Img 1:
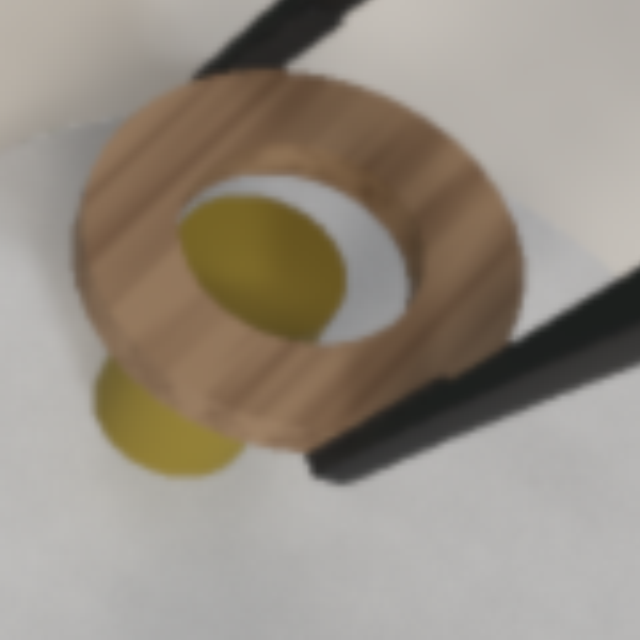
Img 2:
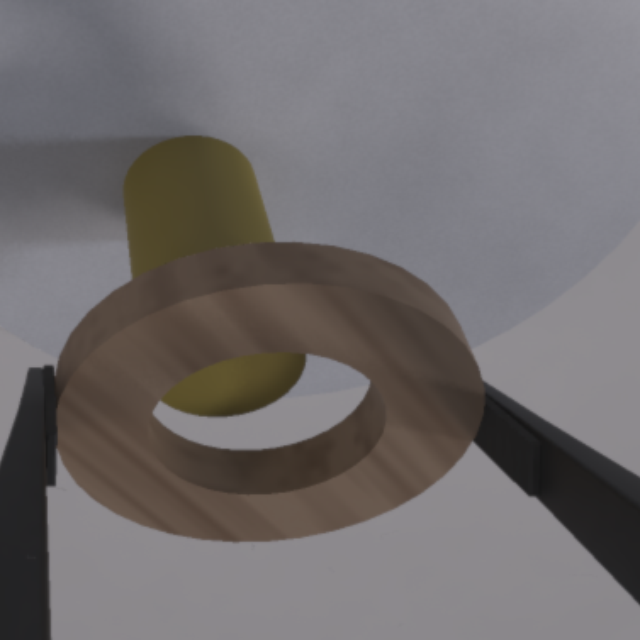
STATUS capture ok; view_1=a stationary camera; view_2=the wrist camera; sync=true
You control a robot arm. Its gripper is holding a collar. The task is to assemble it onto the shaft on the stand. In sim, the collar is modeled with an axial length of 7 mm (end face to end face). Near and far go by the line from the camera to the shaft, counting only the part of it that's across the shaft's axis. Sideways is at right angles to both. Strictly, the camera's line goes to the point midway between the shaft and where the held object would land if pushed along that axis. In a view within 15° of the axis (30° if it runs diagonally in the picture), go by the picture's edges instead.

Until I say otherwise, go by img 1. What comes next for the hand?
Tilt the collar's rear end 3° right and 2° away from the camera, pivoting on its leading end. Shift the collar 3.6 mm left. Then slide it straight on.
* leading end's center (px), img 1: (286, 270)
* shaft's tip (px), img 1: (259, 265)
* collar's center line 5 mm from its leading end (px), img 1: (296, 251)
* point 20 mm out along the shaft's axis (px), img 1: (309, 184)
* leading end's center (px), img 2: (257, 383)
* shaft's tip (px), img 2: (223, 362)
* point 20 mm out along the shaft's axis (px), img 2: (246, 483)
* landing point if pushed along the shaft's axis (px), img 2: (251, 358)
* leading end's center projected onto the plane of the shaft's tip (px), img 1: (275, 288)
